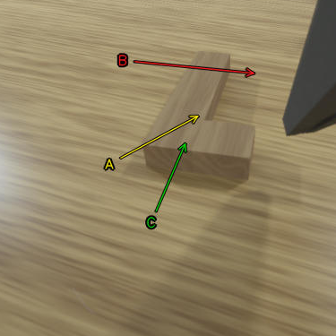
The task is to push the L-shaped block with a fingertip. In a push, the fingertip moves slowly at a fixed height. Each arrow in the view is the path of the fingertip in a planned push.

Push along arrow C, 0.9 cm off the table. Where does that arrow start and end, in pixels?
From [156, 211] to [185, 143]

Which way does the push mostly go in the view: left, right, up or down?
up

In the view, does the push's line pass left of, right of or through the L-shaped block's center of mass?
Through it

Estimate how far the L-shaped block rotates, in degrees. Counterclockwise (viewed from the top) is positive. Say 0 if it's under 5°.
0
